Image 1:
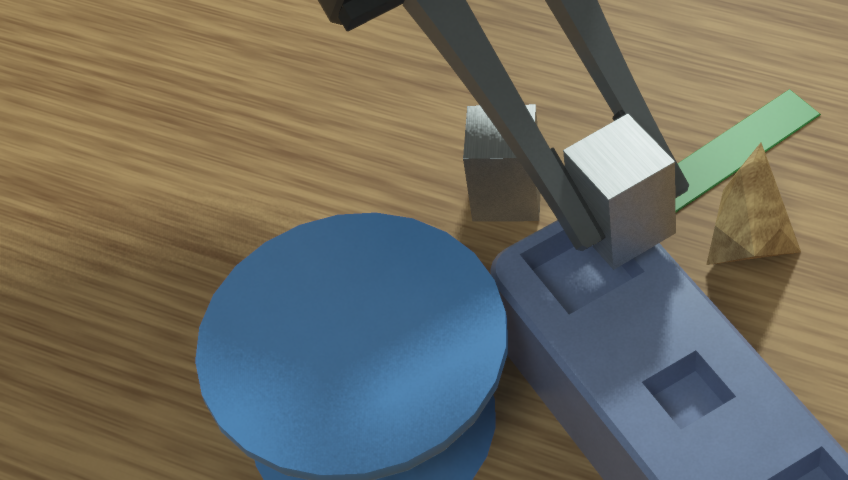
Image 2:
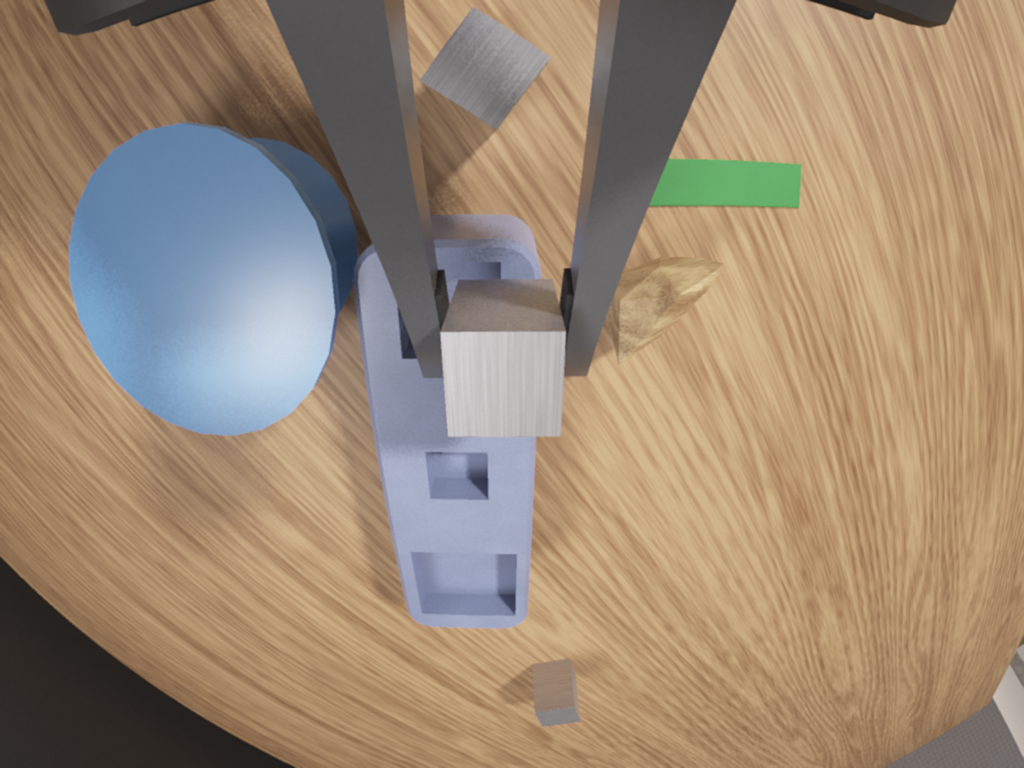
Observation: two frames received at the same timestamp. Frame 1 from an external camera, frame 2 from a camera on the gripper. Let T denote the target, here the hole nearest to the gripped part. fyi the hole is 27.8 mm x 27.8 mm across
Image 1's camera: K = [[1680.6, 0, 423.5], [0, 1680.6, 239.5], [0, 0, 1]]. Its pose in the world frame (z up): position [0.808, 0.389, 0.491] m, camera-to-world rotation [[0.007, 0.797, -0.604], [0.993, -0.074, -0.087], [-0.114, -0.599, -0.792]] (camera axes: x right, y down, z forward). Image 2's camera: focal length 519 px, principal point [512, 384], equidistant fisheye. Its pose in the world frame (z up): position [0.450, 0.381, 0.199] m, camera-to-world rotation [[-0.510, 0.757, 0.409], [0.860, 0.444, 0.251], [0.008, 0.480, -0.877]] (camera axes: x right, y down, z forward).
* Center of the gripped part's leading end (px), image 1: [622, 227]
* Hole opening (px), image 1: [581, 262]
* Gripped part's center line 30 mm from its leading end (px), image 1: [619, 165]
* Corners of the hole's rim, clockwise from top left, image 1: [519, 254], [593, 213], [644, 271], [568, 314]
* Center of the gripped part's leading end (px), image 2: [505, 322]
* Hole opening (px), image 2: [448, 312]
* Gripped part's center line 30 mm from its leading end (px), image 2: [504, 377]
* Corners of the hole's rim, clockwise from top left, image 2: [394, 263], [501, 261], [501, 359], [402, 359]
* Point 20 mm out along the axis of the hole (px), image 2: [440, 342]
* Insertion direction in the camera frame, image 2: [-0.01, -0.48, 0.88]
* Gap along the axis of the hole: 6.8 mm
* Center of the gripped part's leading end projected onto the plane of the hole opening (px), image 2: [506, 313]
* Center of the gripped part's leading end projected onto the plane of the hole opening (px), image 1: [623, 240]
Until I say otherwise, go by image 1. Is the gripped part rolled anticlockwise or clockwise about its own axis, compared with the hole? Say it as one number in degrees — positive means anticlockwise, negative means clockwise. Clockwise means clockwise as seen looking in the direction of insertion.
0.7
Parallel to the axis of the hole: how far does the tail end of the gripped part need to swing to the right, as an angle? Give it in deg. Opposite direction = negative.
0.8
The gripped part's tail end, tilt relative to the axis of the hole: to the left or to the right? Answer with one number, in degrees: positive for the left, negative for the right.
0.8
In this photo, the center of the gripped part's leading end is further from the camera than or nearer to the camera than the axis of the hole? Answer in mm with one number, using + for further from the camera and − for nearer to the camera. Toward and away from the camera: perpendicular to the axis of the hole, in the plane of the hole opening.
7.8
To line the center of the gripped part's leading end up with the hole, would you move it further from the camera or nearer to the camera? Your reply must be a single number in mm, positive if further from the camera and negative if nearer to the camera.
-7.8
